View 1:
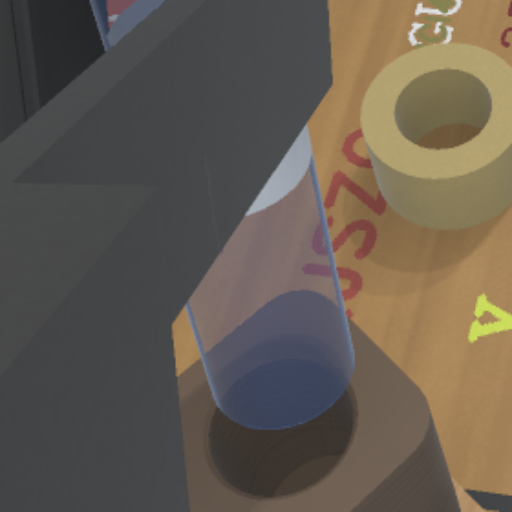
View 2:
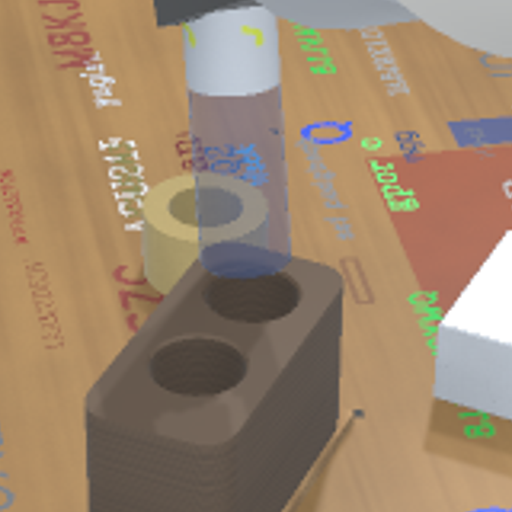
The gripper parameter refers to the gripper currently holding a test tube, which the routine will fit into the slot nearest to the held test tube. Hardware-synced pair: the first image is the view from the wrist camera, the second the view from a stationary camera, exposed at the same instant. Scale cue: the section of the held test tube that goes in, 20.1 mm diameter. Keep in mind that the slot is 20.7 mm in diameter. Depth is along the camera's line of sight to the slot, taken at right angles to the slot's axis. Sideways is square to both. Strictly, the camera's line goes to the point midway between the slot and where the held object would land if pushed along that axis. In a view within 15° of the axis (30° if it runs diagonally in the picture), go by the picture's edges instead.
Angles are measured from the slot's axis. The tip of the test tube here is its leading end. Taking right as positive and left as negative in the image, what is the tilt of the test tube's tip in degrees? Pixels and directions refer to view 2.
4°
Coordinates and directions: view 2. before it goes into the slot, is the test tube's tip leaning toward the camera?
yes
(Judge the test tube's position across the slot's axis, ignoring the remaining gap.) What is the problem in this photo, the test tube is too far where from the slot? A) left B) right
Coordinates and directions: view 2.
A
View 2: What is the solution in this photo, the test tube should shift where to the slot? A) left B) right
B
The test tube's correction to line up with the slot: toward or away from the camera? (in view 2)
Toward
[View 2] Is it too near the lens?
No
